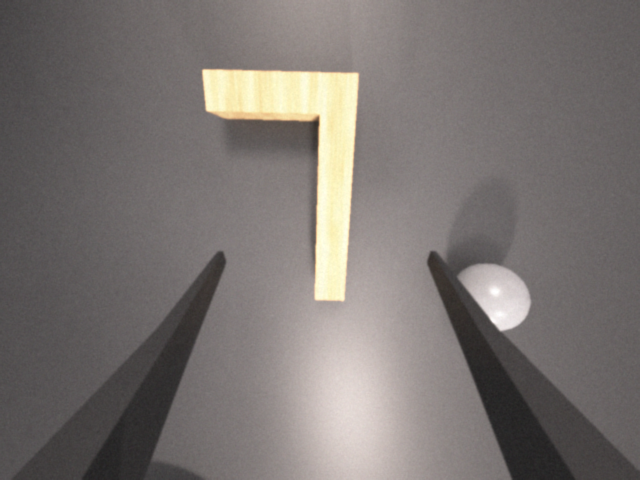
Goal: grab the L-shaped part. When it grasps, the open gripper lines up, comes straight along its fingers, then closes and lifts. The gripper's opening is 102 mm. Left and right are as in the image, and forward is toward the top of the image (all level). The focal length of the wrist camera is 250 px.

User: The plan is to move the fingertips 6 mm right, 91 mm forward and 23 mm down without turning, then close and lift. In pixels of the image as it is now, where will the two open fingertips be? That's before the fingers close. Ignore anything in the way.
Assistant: (233, 63) and (447, 60)

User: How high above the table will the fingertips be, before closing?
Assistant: 32 mm

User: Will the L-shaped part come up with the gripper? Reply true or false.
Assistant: false
